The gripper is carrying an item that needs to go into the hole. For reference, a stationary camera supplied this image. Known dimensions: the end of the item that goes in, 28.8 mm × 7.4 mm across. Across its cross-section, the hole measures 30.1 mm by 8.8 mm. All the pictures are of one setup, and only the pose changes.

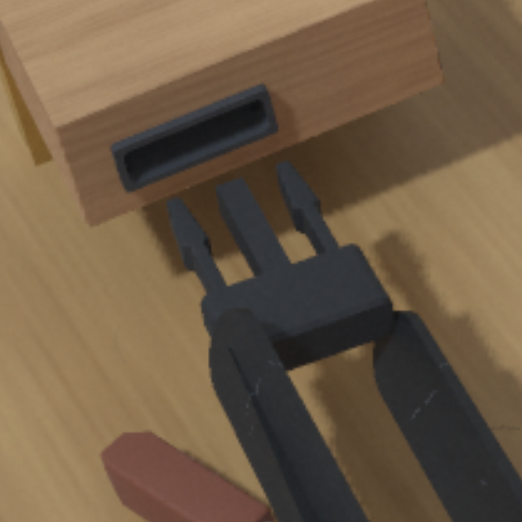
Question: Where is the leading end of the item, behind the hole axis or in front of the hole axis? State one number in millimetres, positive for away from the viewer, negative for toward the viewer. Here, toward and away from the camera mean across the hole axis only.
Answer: +5.8
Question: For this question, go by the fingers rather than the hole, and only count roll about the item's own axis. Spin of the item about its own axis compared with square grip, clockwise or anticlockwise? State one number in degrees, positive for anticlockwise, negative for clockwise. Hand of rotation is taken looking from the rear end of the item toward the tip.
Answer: +25.1
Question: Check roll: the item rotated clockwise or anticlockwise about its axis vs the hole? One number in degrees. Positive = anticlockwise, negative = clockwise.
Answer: -5.1
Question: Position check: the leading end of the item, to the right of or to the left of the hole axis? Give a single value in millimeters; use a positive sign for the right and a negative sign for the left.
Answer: +0.7
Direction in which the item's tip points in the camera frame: [-0.38, -0.56, 0.74]

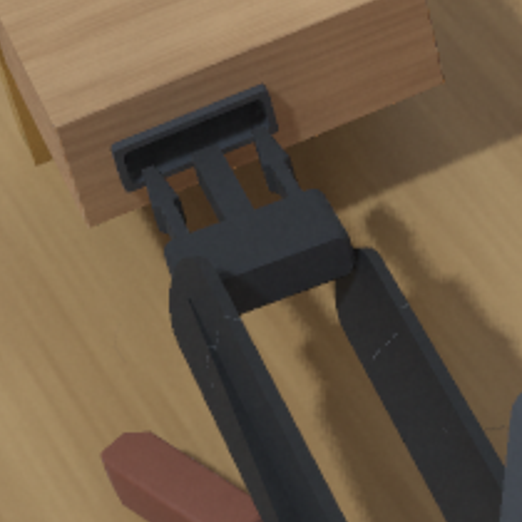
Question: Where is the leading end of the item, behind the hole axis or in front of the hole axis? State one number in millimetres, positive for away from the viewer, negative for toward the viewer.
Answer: +2.4
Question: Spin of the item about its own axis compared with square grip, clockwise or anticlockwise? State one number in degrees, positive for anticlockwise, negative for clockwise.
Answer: +24.4
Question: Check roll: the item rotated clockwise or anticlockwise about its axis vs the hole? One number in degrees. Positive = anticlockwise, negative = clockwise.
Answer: -1.5
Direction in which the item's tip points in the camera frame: [-0.32, -0.44, 0.84]
